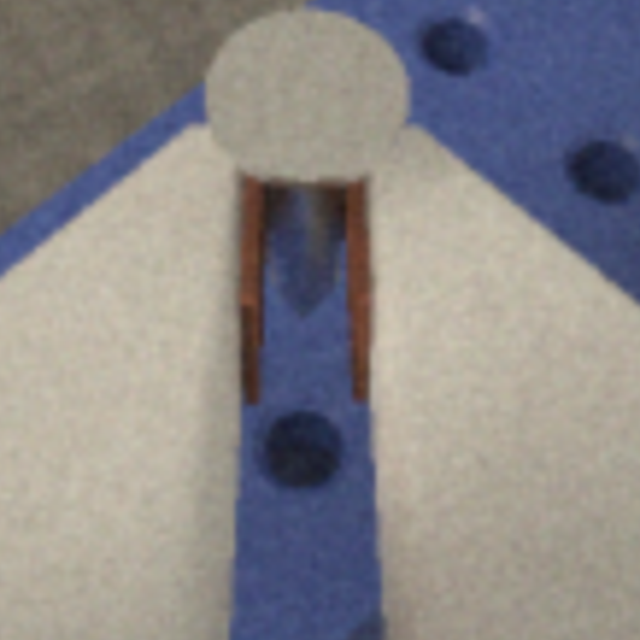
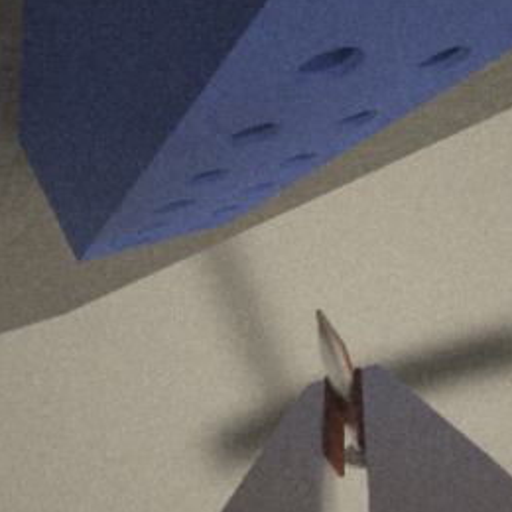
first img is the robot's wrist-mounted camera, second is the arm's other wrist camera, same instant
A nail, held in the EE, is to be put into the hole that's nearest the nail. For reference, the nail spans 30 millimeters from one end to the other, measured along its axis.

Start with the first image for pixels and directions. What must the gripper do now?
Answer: It's lined up and straight, so guide it straight in.
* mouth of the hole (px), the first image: (303, 444)
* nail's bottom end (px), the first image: (303, 314)
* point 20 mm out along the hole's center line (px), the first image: (303, 365)
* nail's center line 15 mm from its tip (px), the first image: (305, 219)
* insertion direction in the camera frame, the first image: [-0.05, 0.46, 0.89]
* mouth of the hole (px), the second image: (254, 135)
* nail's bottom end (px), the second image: (318, 309)
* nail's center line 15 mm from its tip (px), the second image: (344, 384)
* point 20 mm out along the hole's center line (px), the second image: (297, 254)
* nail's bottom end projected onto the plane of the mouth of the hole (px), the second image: (254, 135)
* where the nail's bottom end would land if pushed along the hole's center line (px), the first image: (303, 445)
